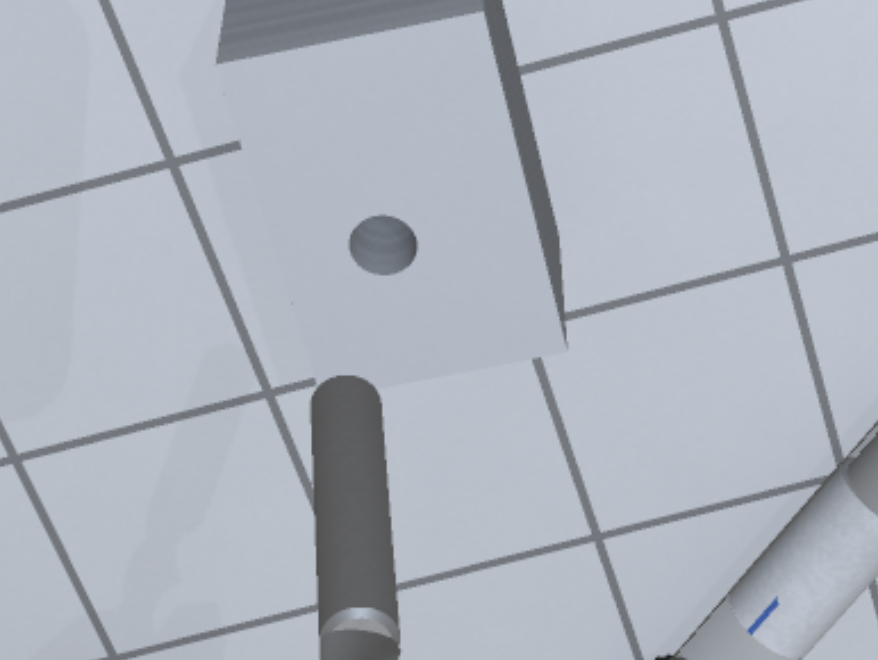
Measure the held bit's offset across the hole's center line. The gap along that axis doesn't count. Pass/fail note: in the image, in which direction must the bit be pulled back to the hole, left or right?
Right

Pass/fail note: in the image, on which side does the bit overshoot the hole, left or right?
Left

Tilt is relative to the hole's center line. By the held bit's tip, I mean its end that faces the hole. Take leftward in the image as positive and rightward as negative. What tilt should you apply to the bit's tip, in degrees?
-3°

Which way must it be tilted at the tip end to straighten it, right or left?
right

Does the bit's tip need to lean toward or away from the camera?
It needs to lean toward the camera.

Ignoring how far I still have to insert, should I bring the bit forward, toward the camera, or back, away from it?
I should bring it back.

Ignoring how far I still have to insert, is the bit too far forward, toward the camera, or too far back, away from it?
It's too far forward.
